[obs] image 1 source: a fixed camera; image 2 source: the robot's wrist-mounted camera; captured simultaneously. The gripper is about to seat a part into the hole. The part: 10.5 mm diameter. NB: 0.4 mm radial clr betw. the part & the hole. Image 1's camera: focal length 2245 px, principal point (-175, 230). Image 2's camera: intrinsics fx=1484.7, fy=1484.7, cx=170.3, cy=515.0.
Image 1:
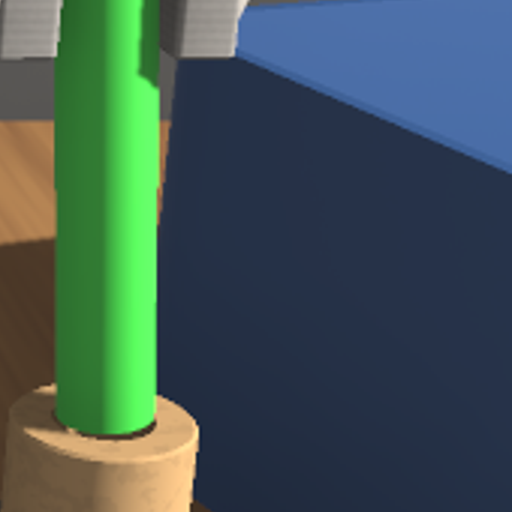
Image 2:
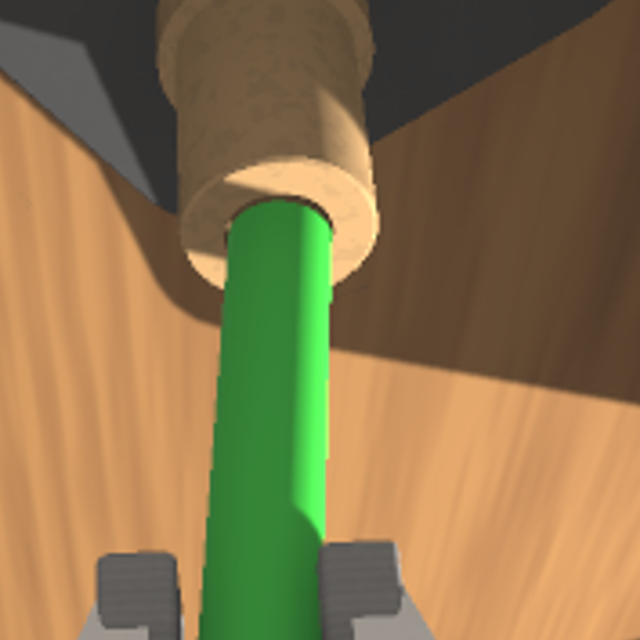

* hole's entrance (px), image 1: (103, 418)
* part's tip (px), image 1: (104, 413)
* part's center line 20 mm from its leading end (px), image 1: (105, 239)
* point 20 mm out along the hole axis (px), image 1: (121, 244)
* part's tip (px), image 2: (279, 238)
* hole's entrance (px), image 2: (278, 234)
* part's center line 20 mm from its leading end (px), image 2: (272, 392)
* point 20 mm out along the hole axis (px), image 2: (290, 387)
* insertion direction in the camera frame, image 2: [-0.02, -0.83, 0.56]
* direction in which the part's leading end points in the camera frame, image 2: [0.08, -0.83, 0.56]
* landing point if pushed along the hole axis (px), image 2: (279, 234)
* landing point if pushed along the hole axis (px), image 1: (104, 418)
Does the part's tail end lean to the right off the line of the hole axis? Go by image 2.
no
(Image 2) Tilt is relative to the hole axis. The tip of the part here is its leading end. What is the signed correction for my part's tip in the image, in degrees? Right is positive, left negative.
-5°
